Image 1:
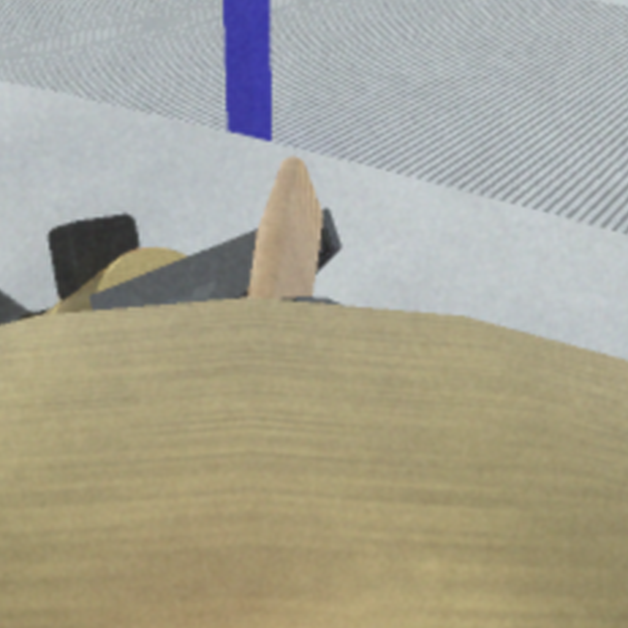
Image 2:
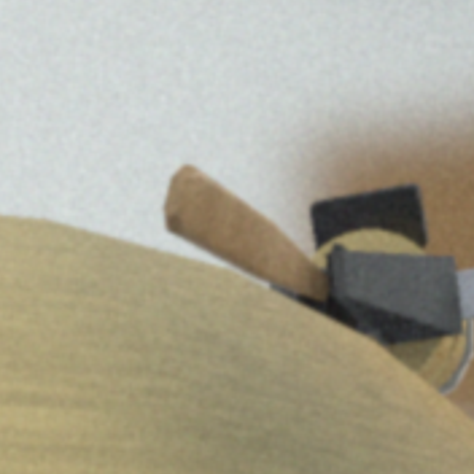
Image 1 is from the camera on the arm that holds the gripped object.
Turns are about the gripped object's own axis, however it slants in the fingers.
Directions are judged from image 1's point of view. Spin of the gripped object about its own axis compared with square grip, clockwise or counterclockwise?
Counterclockwise
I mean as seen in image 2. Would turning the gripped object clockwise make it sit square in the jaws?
No
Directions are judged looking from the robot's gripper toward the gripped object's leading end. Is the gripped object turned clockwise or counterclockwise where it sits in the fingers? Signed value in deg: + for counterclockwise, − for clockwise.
20
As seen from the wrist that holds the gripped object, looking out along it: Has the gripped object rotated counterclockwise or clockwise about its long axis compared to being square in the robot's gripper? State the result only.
Counterclockwise
